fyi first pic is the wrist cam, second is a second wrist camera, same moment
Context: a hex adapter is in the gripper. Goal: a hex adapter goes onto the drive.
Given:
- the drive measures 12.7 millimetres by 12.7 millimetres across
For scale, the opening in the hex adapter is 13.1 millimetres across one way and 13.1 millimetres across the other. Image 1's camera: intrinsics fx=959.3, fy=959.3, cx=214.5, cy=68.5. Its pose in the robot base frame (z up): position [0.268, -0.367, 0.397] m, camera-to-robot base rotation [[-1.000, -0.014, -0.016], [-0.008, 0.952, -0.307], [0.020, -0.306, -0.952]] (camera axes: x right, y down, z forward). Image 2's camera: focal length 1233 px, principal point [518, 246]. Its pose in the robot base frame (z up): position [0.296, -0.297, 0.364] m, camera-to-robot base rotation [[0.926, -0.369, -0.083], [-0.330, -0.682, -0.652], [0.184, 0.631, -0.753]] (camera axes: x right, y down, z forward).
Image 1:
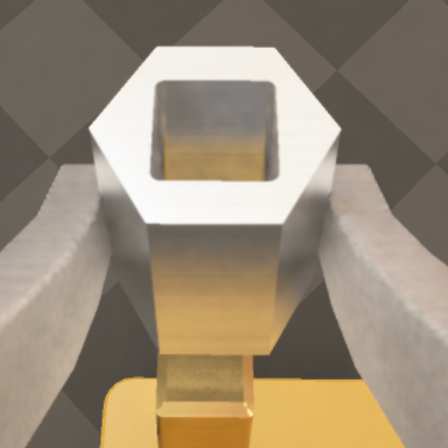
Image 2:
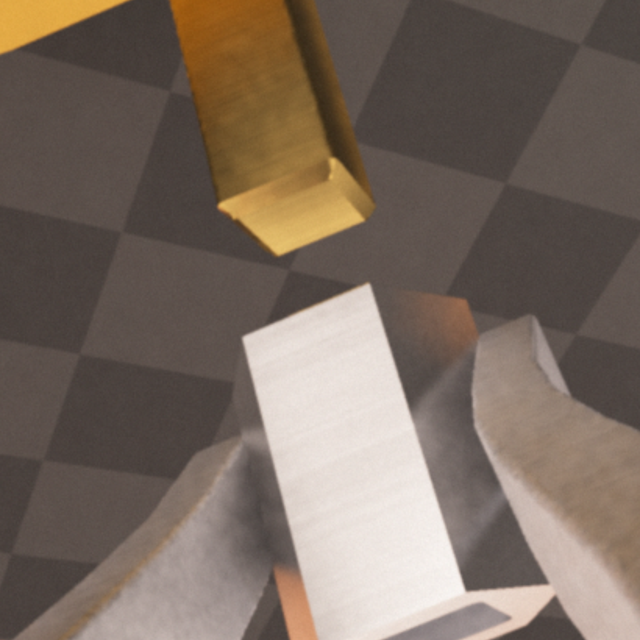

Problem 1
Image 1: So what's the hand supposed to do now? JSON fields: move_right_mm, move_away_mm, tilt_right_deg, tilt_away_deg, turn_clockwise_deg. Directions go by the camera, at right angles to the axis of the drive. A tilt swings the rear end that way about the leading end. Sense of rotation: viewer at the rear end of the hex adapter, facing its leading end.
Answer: {"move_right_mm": -0.8, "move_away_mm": -7.5, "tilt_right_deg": 1, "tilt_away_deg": 1, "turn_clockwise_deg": 0}

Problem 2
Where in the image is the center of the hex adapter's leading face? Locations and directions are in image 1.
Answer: [214, 270]

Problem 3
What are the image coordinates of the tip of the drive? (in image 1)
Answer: [205, 365]

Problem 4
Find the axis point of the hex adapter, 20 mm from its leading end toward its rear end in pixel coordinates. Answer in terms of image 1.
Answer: [214, 183]

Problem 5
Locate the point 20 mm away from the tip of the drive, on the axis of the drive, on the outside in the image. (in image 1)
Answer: [207, 291]

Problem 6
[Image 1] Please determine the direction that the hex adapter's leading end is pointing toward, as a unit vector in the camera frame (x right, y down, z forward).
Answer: [0.00, 0.65, 0.76]

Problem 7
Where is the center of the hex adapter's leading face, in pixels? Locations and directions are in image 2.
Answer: [347, 346]

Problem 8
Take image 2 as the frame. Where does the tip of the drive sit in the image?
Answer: [303, 219]

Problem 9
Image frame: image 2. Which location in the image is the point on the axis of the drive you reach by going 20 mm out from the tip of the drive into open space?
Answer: [351, 399]

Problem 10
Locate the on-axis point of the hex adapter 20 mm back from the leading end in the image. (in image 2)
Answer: [401, 530]

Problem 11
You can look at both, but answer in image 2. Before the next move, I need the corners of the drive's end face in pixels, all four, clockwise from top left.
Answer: [232, 217], [332, 176], [369, 220], [276, 258]

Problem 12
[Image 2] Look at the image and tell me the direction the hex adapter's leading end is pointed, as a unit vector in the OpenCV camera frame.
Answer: [-0.32, -0.84, 0.45]

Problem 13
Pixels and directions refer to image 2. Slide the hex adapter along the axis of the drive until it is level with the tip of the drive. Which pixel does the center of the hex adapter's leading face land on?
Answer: [321, 250]

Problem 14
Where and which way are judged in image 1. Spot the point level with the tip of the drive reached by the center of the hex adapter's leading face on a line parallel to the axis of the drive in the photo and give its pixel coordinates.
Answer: [213, 312]

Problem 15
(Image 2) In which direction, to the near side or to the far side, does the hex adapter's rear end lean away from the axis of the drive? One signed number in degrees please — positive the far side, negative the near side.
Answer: -1
